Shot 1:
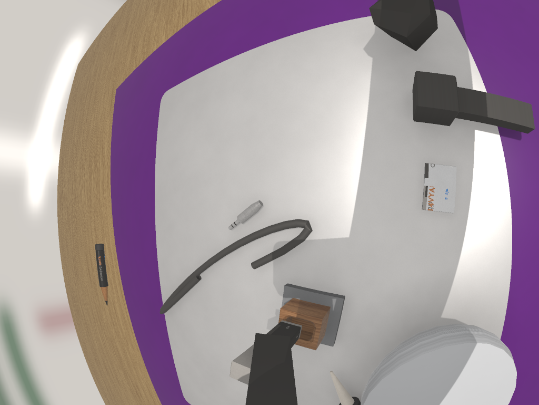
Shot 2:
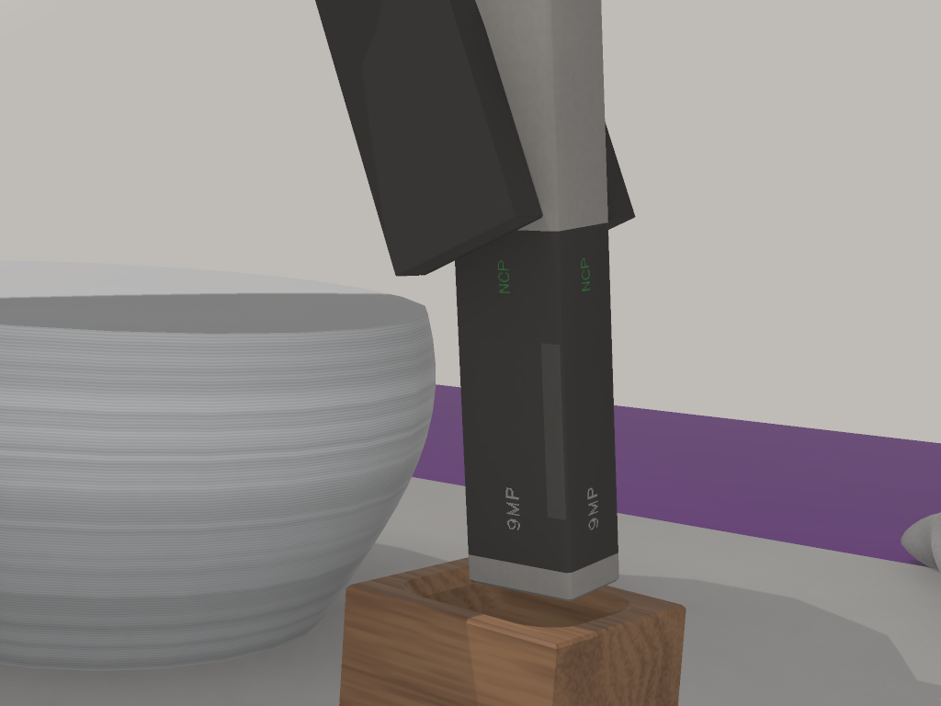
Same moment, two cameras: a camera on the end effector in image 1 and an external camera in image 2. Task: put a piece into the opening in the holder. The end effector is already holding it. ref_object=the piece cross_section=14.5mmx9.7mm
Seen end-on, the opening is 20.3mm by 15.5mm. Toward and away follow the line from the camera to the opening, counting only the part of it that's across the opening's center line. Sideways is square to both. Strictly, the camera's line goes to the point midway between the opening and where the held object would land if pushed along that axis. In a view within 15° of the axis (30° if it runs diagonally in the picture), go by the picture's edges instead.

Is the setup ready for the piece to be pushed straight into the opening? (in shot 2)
Not yet. Swing the piece's rear end 6° to the right and 3° further from the camera, pivoting on its tip. Shift the piece 0.30 cm to the left and 0.32 cm further from the camera. Then push it straight in.
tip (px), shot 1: [290, 328]
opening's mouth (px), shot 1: [298, 330]
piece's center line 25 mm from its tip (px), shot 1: [277, 343]
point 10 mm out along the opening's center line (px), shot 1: [292, 336]
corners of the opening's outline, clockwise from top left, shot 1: [285, 316], [314, 324], [310, 343], [282, 335]
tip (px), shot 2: [544, 581]
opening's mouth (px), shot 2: [516, 594]
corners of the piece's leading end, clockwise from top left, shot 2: [466, 582], [519, 560], [621, 580], [570, 603]
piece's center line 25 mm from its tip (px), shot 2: [535, 362]
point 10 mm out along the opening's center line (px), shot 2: [522, 509]
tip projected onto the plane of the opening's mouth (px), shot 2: [542, 604]
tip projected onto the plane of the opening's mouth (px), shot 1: [292, 327]
